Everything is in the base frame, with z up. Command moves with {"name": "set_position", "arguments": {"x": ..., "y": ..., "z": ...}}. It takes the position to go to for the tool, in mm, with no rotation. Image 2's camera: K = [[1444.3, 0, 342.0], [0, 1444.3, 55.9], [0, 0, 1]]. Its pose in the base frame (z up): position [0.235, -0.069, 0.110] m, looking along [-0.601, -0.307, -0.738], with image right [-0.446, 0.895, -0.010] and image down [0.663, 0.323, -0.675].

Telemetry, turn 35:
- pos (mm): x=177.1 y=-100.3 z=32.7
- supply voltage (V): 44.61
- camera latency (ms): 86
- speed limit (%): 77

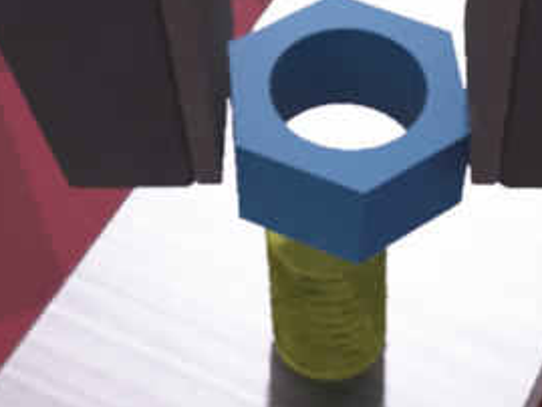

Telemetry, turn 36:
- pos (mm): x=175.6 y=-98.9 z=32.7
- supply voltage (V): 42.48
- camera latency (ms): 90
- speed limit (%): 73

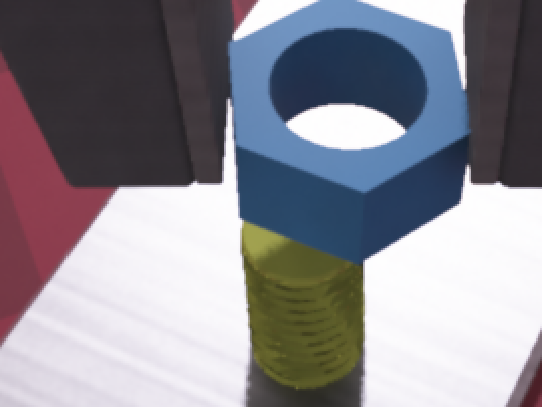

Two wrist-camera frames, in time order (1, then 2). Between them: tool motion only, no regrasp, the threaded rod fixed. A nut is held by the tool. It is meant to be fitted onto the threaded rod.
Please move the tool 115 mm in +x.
{"name": "set_position", "arguments": {"x": 290.6, "y": -98.9, "z": 32.7}}
